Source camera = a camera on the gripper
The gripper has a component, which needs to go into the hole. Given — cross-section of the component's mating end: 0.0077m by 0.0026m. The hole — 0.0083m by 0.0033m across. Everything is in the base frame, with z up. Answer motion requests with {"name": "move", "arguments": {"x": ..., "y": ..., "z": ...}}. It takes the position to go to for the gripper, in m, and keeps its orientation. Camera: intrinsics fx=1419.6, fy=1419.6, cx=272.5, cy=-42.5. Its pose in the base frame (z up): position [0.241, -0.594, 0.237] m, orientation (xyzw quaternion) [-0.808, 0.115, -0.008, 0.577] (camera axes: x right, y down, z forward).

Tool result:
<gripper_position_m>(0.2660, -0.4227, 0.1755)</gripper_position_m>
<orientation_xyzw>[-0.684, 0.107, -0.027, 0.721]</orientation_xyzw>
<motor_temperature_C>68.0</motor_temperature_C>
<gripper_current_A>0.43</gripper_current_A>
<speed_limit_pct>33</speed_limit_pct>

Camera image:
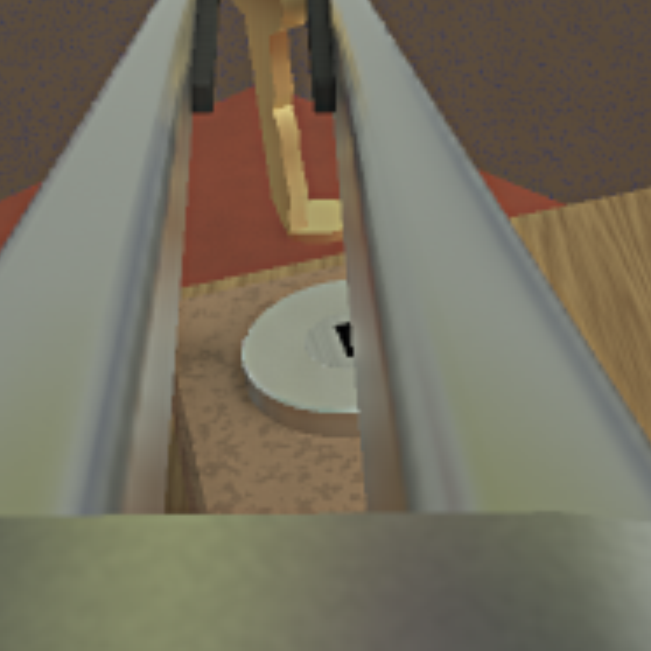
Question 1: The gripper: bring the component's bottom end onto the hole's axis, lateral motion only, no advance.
{"name": "move", "arguments": {"x": 0.2723, "y": -0.4200, "z": 0.1755}}
